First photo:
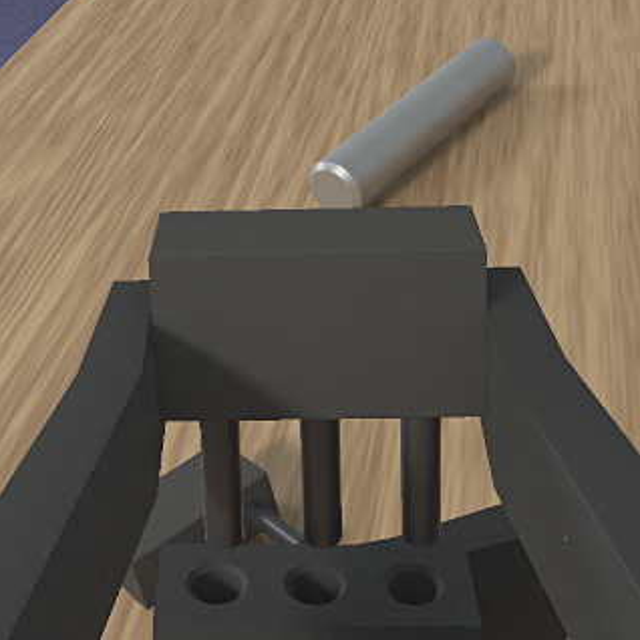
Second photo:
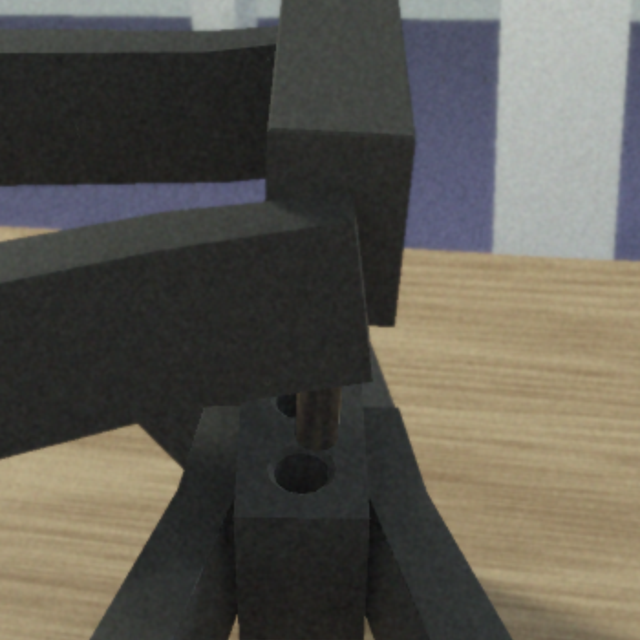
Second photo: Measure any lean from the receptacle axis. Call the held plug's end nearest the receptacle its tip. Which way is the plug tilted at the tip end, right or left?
Left

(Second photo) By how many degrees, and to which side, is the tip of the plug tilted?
3° to the left

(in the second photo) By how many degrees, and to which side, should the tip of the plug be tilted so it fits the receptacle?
3° to the right

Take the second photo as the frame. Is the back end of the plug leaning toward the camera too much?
No

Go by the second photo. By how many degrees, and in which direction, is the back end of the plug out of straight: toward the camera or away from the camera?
2°, away from the camera

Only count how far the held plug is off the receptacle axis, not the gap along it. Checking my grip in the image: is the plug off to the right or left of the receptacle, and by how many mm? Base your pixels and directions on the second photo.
Right, 1.9 mm

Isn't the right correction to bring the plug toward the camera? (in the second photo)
No
